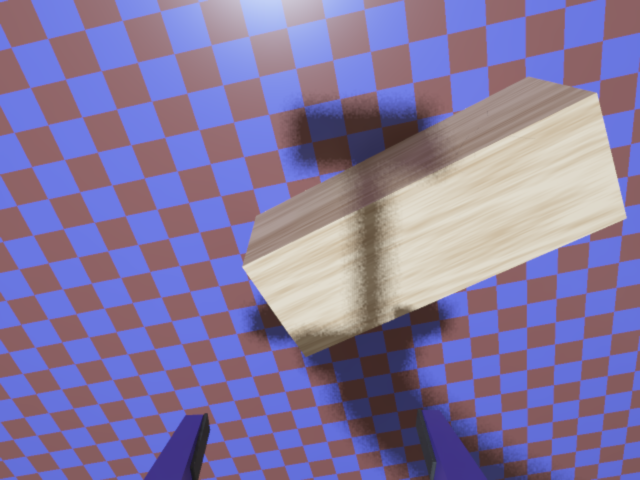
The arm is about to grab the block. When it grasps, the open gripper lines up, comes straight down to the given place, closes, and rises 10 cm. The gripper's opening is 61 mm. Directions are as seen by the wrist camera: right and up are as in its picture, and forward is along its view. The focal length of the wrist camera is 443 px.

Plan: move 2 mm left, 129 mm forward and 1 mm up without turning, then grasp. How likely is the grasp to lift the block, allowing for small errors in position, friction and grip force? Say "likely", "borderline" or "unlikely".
unlikely
